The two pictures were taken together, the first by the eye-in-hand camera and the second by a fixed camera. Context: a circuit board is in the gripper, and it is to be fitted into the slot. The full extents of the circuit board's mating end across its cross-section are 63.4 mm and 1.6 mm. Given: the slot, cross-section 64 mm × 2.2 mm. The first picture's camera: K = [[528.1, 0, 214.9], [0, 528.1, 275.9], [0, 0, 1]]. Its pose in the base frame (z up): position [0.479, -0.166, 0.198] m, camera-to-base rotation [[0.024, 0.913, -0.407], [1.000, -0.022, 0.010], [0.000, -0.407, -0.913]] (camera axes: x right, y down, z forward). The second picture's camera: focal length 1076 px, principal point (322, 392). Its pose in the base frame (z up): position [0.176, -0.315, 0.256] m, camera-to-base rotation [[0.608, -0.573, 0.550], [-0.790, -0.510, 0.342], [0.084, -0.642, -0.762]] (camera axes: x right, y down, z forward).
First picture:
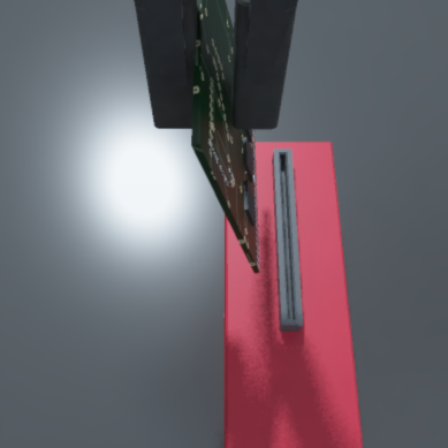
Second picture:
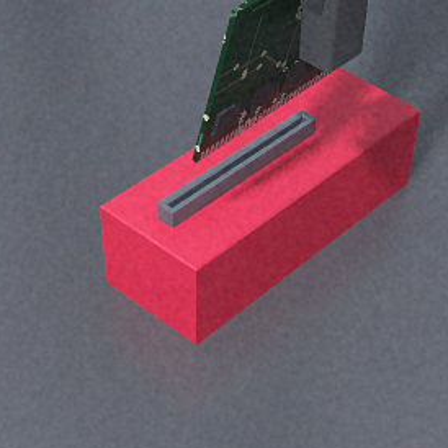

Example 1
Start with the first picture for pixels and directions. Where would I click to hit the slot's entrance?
(287, 230)
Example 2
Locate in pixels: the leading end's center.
(254, 178)
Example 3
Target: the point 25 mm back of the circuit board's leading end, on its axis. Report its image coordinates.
(234, 122)
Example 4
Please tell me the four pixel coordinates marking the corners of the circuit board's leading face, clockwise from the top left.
(249, 101), (254, 100), (259, 269), (254, 270)
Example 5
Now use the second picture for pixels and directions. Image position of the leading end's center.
(268, 112)
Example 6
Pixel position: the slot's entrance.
(240, 158)
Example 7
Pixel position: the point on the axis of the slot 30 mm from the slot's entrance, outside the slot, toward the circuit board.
(243, 77)
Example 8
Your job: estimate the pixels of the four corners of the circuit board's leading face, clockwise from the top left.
(194, 158), (331, 67), (335, 70), (198, 162)
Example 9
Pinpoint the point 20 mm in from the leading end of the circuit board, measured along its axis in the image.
(285, 63)
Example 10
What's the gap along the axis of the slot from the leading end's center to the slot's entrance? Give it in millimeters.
25.9 mm
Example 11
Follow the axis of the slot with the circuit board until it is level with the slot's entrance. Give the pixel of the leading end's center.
(264, 181)
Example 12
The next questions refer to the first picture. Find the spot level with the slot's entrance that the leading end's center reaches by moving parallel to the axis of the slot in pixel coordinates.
(249, 221)
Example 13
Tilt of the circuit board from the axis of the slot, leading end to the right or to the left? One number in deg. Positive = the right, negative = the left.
16
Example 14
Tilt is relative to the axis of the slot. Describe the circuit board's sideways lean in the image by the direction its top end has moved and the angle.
Left, 16°
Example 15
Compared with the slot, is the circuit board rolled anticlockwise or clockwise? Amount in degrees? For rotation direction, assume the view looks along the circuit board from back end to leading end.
0°
